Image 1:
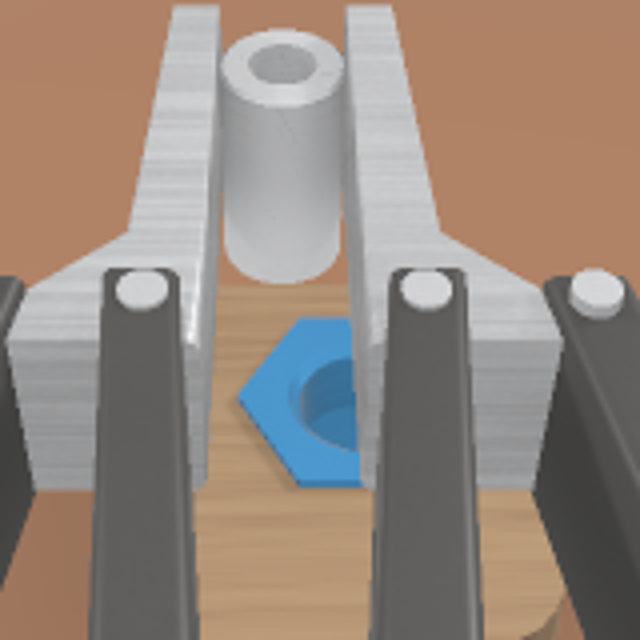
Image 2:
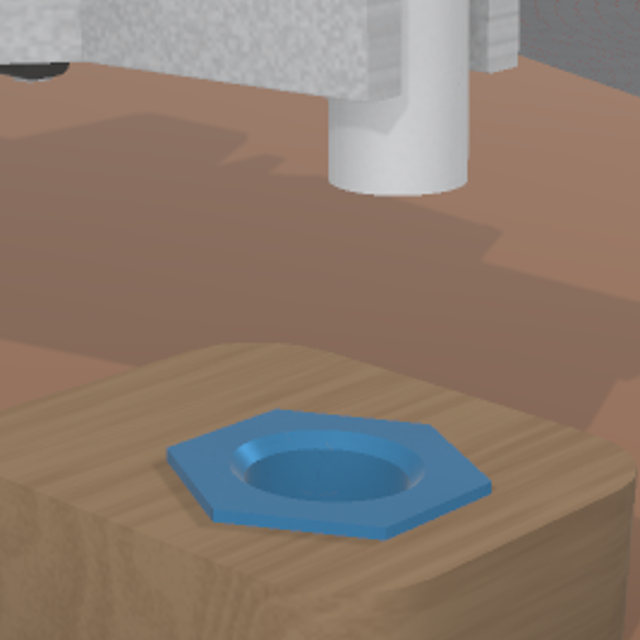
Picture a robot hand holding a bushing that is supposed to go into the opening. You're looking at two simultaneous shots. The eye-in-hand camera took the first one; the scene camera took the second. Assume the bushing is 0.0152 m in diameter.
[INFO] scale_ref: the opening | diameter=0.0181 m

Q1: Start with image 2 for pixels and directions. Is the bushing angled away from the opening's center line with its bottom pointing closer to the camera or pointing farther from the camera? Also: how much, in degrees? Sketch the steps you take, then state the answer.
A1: If it were straight, the bushing would be seen about 76° from end-on
It's seen about 77° from end-on
Its back end leans 77 - 76 = 1° farther from the camera, so its bottom points closer to the camera
=> 1° closer
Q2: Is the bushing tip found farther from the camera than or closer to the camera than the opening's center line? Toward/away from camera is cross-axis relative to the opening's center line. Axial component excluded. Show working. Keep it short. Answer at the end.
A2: Image 2: bottom at [398, 179], opening at [327, 464]
Image 1: bottom at [282, 242], opening at [361, 394]
Let g be the gap along the axis, d the offset away from image 2's camera, and s the offset to the right in image 2
s ≈ 6.2 mm
In image 2 it looks 31.3 mm out along the axis: 0.93 g + 0.36 d = 31.3
In image 1 it looks 19.1 mm out along the axis: 0.67 g - 0.5 d + 0.54 s = 19.1
Solving: g = 30.2 mm, d = 9.0 mm
=> Farther
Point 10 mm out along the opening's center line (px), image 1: [362, 345]
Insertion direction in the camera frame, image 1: [0.02, 0.81, 0.59]
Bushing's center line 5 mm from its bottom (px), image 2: [398, 134]
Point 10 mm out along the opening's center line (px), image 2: [331, 377]
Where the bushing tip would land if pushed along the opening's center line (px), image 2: [385, 437]
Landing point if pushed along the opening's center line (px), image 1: [285, 399]
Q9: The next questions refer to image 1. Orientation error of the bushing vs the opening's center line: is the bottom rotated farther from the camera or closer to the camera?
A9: Farther
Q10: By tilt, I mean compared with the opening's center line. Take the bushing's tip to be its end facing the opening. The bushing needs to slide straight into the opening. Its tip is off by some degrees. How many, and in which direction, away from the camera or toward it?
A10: 3 degrees, away from the camera.
